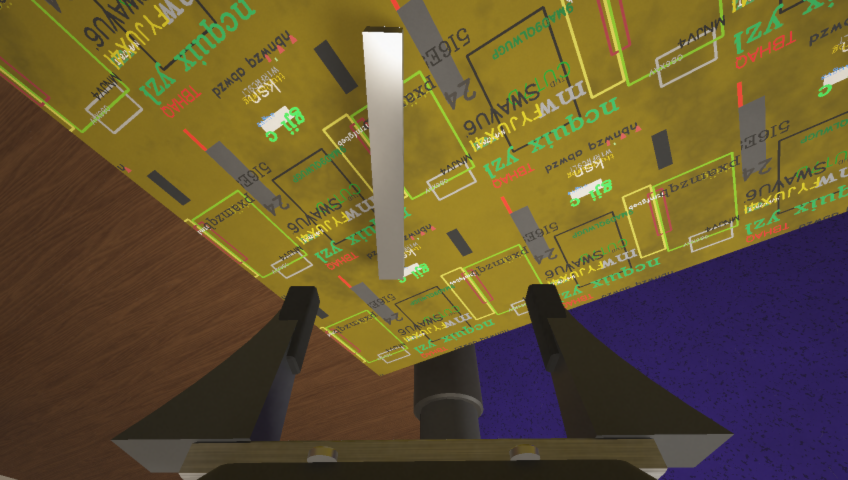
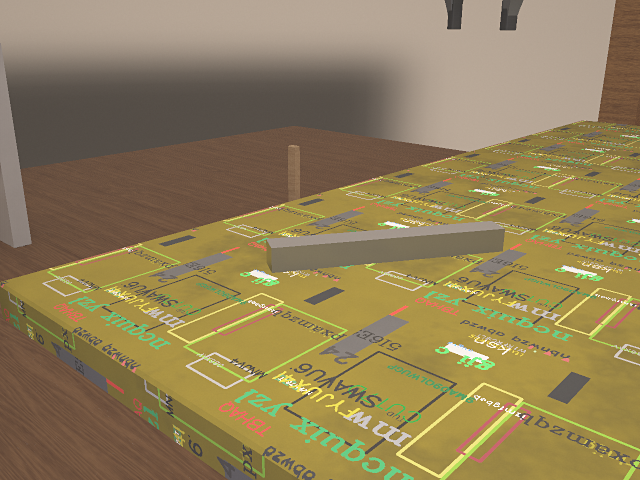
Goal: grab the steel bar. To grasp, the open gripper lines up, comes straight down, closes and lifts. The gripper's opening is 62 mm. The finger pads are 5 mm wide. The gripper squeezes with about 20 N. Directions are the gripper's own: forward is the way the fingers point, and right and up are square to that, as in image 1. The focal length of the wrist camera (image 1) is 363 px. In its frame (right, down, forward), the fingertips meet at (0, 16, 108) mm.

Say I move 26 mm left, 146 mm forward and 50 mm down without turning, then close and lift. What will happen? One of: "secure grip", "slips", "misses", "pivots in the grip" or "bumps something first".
misses

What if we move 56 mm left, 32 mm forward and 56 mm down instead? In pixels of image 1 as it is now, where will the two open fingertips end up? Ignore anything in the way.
(234, 326) and (369, 324)

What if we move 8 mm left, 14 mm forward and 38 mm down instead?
(322, 334) and (480, 333)
